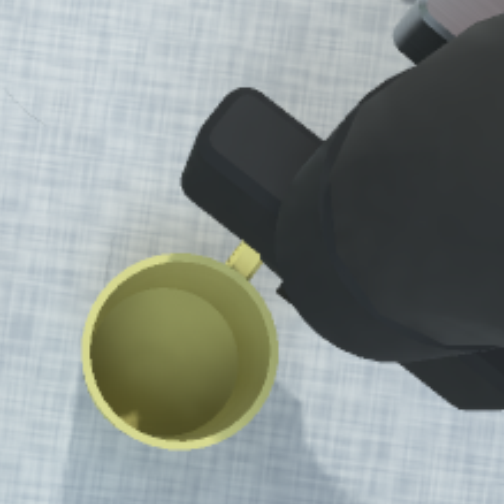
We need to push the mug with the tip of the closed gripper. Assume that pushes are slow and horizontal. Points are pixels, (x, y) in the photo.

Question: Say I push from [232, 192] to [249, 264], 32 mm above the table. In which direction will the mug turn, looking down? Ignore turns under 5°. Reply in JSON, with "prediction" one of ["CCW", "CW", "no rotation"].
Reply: {"prediction": "CW"}
